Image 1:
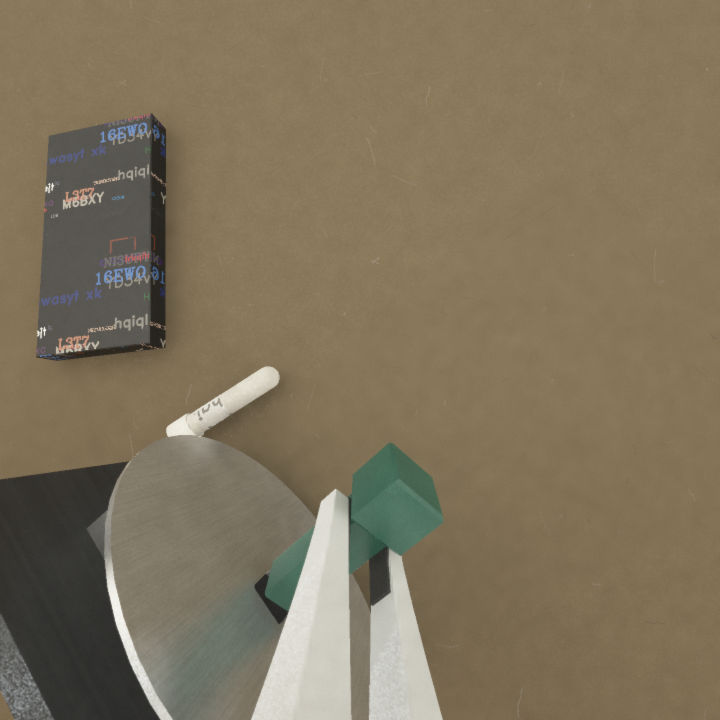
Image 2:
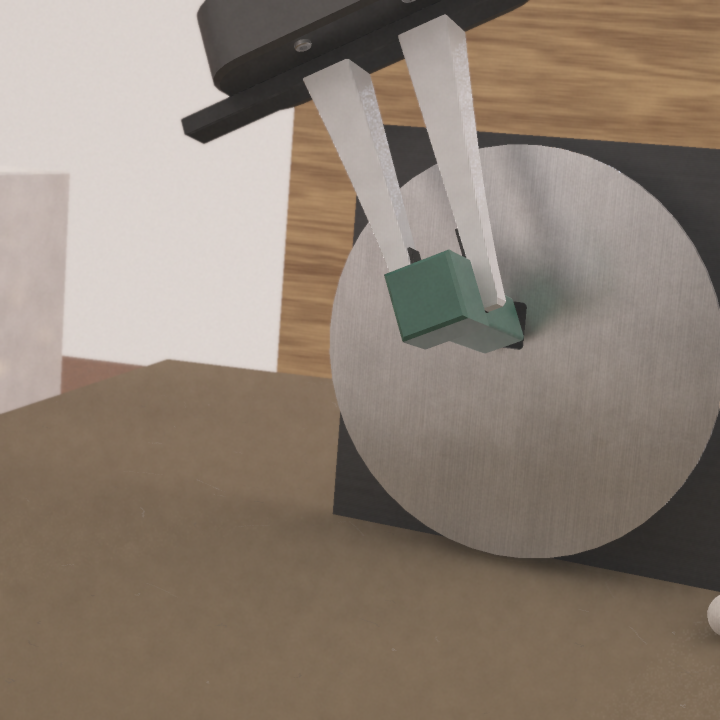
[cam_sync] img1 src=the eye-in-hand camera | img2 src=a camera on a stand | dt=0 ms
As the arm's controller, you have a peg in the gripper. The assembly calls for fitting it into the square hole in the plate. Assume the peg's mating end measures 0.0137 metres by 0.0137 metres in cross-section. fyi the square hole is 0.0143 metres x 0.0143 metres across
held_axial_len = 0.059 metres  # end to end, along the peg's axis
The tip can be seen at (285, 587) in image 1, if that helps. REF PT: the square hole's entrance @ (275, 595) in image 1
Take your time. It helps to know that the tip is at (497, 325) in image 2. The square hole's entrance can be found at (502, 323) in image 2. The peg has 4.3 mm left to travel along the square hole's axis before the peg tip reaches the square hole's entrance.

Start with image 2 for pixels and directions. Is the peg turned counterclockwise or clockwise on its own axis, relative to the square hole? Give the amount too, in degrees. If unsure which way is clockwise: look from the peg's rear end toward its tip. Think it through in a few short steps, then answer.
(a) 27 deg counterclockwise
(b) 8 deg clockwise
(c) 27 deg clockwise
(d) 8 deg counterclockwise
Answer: Across its tip, its midline runs from (490, 304) to (503, 347)
Matched to the square hole, that would run from (500, 302) to (493, 348)
So it's rolled about 27° counterclockwise
Answer: a

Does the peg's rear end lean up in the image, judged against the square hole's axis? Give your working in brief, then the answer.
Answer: Tip at (497, 325)
50 mm back along its center line: (436, 300)
If it were straight, that would be at (431, 341)
The difference has a component of 38.9 px up in the image
At about 3.75 px/mm, that's 38.9 / 3.75 = 10.4 mm
Its rear end leans asin(10.4 / 50) = 12° that way, so its tip points down in the image
Answer: yes

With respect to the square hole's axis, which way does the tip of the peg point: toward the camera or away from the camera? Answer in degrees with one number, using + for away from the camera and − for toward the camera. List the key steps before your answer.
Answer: Tip at (497, 325)
50 mm back along its center line: (436, 300)
If it were straight, that would be at (431, 341)
The difference has a component of 13.1 px toward the camera
At about 3.44 px/mm, that's 13.1 / 3.44 = 3.8 mm
Its rear end leans asin(3.8 / 50) = 4° that way, so its tip points away from the camera
Answer: +4
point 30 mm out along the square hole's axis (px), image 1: (344, 535)
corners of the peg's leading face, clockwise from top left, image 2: (469, 311), (511, 296), (524, 339), (482, 354)
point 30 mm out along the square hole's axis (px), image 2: (465, 333)
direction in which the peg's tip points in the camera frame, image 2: [0.41, 0.11, 0.91]
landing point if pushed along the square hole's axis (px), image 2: (502, 324)
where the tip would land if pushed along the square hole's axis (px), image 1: (275, 596)
